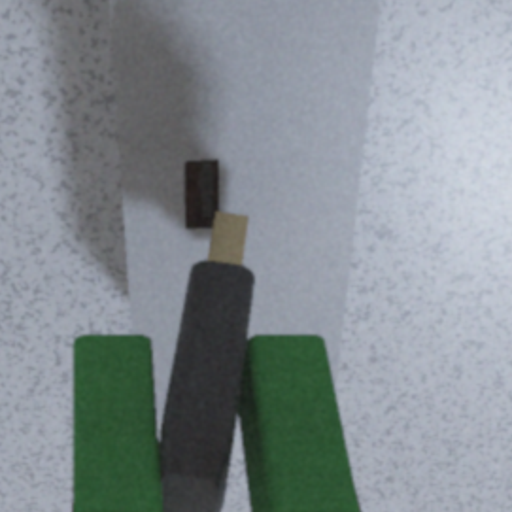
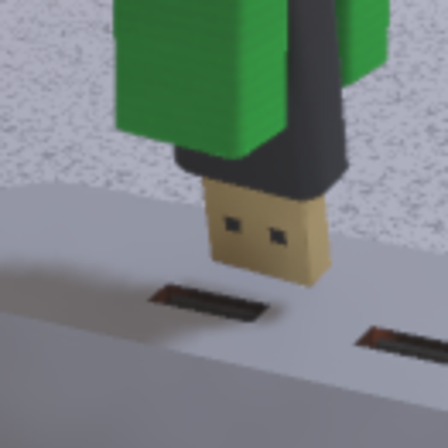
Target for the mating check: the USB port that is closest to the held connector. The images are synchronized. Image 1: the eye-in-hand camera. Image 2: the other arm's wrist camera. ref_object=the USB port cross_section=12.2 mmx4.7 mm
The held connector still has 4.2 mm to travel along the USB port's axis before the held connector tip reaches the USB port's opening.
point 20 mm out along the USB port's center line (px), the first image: [214, 299]
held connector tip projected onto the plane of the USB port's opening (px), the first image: [225, 224]
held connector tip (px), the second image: [271, 263]
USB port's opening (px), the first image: [201, 195]
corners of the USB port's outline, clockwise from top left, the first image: [183, 161], [219, 158], [218, 227], [185, 229]
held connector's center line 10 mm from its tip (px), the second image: [262, 183]
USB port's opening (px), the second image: [208, 302]
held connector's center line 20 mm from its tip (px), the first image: [211, 353]
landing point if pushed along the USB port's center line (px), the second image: [271, 300]
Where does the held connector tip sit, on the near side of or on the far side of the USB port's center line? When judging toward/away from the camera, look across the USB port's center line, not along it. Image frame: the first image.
far side
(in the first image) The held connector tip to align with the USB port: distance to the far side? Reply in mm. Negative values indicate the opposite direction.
-6
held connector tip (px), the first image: [228, 244]
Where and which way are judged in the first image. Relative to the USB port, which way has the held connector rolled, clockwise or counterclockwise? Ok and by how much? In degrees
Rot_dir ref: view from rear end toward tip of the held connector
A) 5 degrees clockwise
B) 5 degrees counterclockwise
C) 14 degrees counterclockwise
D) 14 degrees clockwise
A
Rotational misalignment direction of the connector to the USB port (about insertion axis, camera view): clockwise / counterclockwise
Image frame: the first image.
clockwise
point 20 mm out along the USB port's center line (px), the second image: [206, 124]
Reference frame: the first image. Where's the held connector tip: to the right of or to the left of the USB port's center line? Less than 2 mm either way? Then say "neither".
right
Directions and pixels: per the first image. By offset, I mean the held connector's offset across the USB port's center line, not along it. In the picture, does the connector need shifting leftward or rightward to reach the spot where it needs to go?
It needs shifting leftward.
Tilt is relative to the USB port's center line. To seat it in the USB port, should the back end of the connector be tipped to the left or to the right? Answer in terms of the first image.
right
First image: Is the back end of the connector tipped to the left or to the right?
left
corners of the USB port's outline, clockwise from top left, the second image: [145, 301], [167, 282], [272, 304], [252, 323]
